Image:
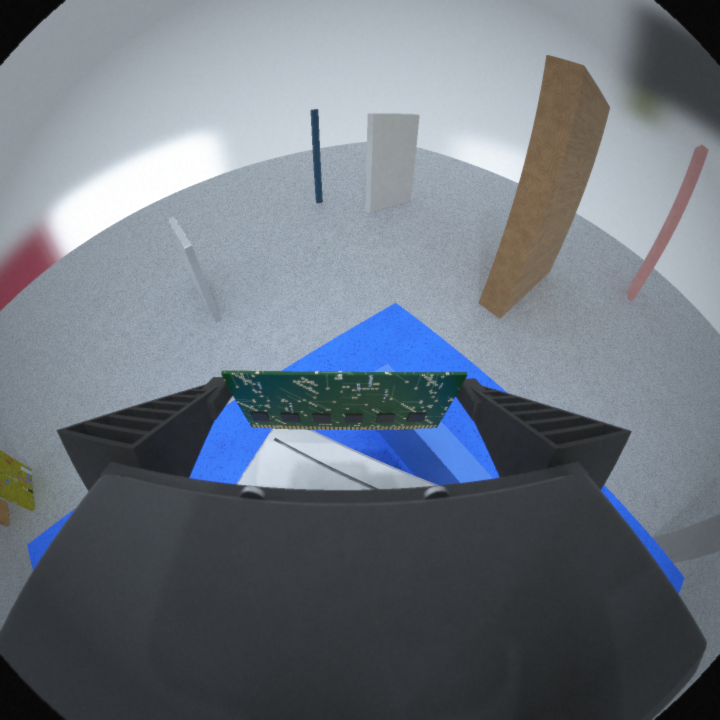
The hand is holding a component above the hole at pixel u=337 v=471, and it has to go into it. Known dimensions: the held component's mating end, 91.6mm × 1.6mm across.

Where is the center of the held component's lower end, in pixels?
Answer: (344, 428)

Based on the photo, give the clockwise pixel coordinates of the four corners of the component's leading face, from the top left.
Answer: (256, 425), (431, 425), (432, 428), (256, 428)

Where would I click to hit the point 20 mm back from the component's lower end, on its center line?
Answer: (344, 408)

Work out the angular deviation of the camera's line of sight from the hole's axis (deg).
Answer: 15°

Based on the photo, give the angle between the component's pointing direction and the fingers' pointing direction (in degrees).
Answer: 60°

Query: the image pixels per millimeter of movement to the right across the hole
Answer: 1.7

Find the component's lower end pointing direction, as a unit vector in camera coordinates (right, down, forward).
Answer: [-0.05, 0.63, 0.78]

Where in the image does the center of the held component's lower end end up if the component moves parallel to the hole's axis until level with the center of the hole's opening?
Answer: (346, 456)

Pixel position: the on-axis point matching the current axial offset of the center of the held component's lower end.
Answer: (332, 448)

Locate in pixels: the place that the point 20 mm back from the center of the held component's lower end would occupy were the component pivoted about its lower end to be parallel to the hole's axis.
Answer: (342, 409)

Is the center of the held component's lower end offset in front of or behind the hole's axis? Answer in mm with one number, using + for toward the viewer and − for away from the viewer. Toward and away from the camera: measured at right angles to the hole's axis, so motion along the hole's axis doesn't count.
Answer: -9

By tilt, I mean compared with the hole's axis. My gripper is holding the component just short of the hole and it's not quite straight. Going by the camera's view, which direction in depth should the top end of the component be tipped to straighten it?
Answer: Toward the camera

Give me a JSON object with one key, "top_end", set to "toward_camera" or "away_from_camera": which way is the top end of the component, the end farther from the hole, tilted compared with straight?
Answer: {"top_end": "away_from_camera"}

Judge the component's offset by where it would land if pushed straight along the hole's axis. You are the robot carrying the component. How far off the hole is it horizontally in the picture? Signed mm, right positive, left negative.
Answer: +7 mm

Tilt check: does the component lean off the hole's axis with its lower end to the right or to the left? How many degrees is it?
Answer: Left, 2°

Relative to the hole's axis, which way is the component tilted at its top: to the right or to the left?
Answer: Right

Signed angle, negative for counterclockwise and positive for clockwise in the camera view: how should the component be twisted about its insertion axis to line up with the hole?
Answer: 27°

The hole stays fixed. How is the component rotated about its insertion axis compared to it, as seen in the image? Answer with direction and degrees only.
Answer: counterclockwise 27 degrees
